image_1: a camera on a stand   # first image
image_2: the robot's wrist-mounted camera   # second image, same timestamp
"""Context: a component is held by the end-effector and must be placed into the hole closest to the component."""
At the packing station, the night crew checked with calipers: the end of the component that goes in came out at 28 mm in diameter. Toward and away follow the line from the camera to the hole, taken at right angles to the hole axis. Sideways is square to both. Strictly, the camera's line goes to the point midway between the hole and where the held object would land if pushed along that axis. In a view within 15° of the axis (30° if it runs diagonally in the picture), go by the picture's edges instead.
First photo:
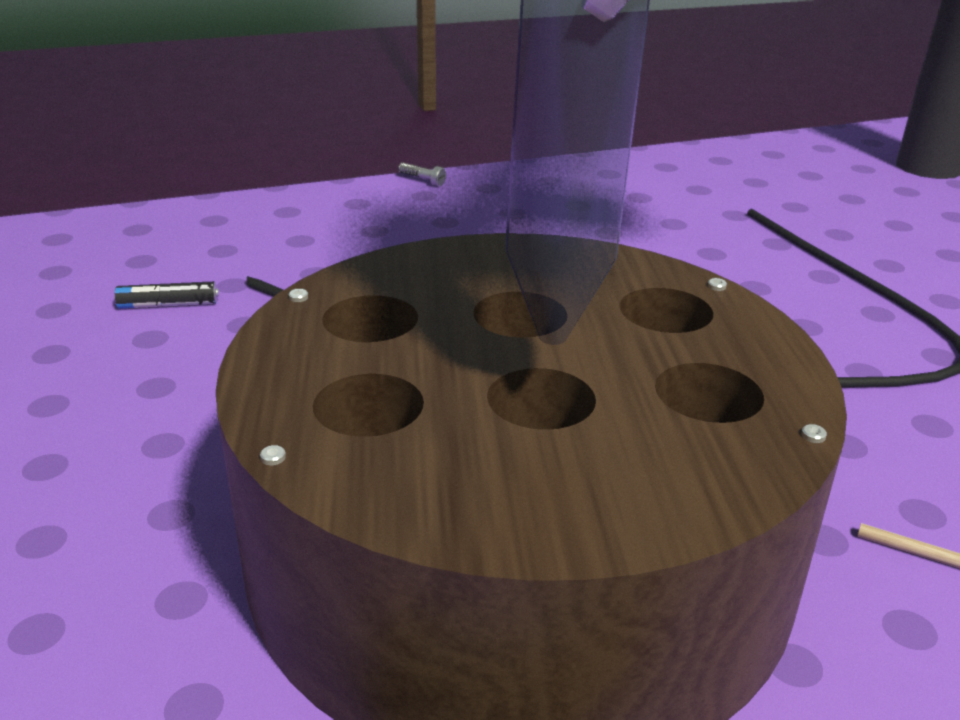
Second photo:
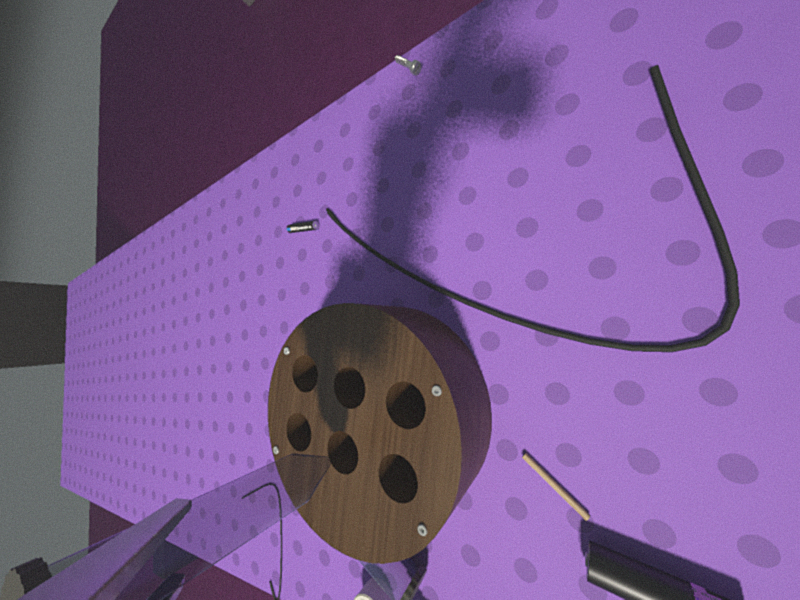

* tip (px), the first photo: [552, 338]
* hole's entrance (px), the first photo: [541, 397]
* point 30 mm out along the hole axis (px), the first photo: [547, 300]
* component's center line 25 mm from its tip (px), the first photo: [560, 251]
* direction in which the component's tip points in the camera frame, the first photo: [-0.04, 0.86, 0.51]
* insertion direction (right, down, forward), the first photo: [-0.02, 0.85, 0.53]
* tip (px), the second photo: [326, 461]
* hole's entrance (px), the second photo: [342, 452]
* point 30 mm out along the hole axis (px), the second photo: [309, 470]
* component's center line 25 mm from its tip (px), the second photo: [297, 478]
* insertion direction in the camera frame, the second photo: [0.52, 0.06, 0.85]
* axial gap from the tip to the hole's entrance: 18 mm
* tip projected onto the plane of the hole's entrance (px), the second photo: [344, 451]
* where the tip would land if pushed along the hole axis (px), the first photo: [548, 394]
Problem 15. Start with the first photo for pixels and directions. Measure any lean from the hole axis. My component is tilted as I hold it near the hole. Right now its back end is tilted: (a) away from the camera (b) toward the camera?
a
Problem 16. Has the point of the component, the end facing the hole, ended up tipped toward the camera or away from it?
Toward the camera
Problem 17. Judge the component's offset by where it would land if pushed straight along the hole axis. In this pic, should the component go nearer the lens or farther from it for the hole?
Nearer
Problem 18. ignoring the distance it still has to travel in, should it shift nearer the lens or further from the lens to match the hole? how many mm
nearer the lens, 2 mm
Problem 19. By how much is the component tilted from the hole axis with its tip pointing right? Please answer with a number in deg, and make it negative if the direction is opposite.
-1
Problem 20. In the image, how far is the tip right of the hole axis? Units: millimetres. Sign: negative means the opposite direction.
2
